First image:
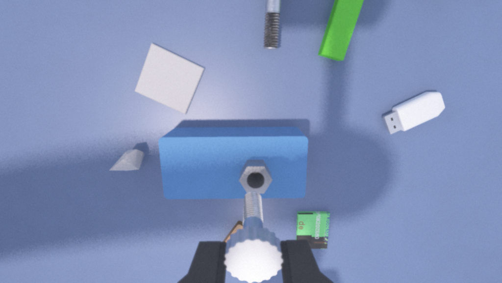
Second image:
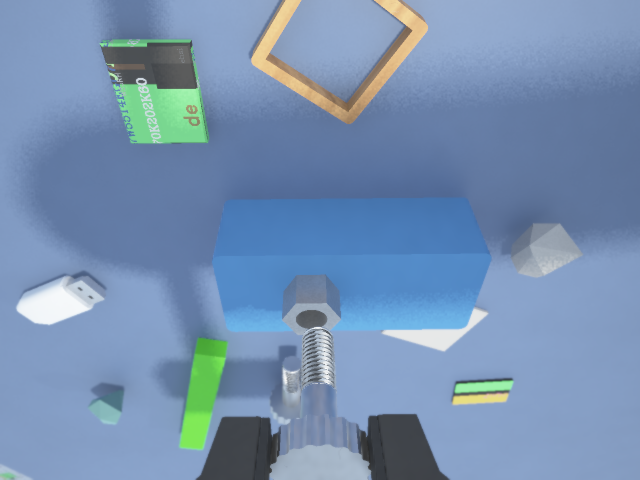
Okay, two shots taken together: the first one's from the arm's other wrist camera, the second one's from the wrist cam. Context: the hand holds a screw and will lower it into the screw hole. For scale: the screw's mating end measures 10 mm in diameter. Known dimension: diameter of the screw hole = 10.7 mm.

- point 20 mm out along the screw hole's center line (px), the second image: (311, 372)
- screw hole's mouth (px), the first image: (255, 180)
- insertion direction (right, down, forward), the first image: [0.00, -0.25, 0.97]
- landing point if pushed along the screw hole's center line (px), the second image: (317, 308)

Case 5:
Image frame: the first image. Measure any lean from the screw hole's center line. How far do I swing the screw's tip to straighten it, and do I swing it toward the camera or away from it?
9°, away from the camera

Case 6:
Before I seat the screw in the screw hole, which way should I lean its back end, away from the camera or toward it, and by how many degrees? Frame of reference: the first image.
Toward the camera, by 9 degrees.
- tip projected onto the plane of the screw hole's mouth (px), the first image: (252, 189)
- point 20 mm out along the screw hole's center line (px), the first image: (256, 195)
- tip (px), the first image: (252, 197)
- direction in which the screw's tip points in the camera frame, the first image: [0.00, -0.40, 0.92]

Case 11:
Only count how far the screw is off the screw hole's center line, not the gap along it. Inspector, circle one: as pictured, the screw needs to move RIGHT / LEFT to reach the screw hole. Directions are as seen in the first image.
Right

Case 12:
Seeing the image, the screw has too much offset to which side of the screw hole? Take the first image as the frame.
The left
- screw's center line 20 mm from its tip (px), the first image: (253, 222)
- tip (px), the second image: (317, 337)
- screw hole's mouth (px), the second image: (311, 319)

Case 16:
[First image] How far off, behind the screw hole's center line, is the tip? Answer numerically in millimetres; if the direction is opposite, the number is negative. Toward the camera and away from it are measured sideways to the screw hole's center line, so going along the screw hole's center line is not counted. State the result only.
5.8

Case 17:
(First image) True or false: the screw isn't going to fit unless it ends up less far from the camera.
True
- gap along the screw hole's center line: 11.1 mm
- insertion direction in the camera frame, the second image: [-0.01, -0.68, 0.73]
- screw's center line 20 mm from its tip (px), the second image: (318, 390)
